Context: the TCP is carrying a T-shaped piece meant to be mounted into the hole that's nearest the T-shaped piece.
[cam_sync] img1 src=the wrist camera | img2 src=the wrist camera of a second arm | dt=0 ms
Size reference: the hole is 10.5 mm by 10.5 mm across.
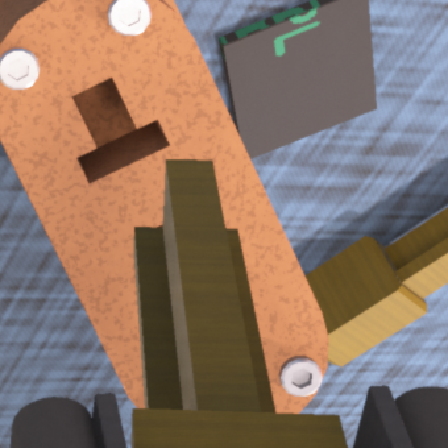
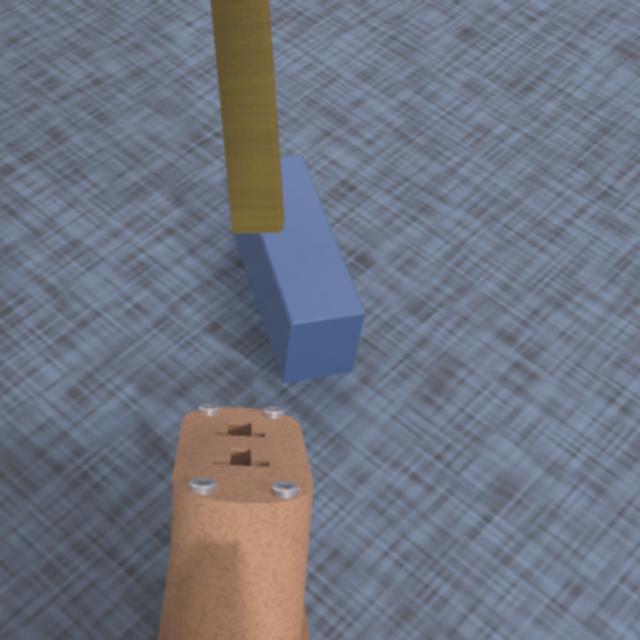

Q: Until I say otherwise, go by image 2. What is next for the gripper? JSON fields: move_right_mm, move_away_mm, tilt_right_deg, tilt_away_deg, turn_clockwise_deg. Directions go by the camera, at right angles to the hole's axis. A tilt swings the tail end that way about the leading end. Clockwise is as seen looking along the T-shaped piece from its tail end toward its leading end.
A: {"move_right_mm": -2.9, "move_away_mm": 0.1, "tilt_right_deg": 8, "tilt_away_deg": 6, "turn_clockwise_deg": -26}
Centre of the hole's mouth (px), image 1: (110, 126)
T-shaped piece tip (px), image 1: (186, 206)
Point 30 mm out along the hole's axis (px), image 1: (143, 190)
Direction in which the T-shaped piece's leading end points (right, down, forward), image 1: [0.13, -0.40, 0.91]
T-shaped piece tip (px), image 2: (265, 227)
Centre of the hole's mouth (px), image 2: (239, 428)
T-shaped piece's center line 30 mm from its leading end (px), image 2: (251, 58)
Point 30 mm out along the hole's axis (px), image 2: (247, 282)
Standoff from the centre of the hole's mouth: 40.8 mm
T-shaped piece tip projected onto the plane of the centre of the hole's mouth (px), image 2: (253, 429)
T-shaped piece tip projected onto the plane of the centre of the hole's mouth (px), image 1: (134, 116)

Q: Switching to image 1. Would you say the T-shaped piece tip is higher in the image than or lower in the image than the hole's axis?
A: Higher
